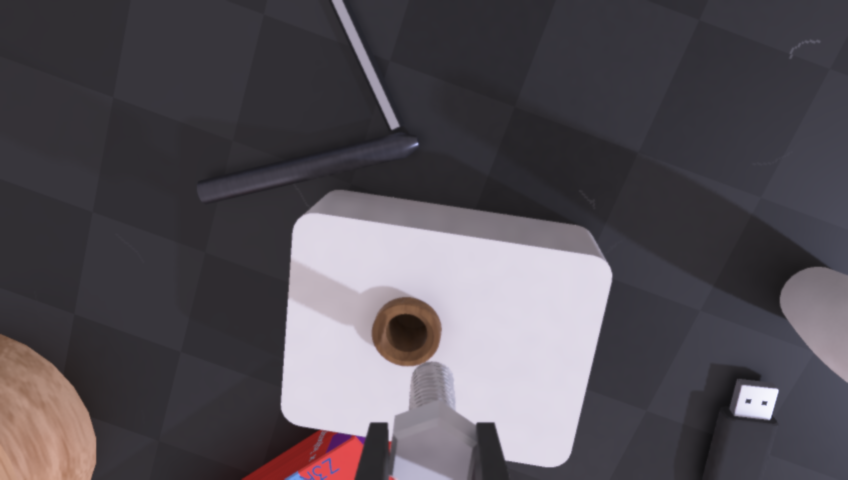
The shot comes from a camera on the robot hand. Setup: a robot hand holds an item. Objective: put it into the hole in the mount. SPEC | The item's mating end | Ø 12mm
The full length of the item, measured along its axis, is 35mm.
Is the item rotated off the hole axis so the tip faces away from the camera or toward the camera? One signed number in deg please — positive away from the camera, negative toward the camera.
0
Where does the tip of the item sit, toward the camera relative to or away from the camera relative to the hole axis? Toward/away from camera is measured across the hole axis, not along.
Away
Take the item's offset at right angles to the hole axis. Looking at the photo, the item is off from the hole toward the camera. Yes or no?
No
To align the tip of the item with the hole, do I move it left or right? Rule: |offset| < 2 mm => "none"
Left
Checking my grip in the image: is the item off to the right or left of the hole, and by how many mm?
Right, 9.9 mm
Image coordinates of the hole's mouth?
[405, 336]
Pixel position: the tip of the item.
[432, 379]
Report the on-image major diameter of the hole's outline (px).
43 px
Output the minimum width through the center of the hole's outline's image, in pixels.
38 px
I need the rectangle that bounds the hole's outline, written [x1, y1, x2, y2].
[384, 316, 426, 355]
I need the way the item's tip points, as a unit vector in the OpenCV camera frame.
[0.00, -0.32, 0.95]
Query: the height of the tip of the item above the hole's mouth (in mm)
12.7 mm
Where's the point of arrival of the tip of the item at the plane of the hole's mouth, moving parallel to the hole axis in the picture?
[435, 357]
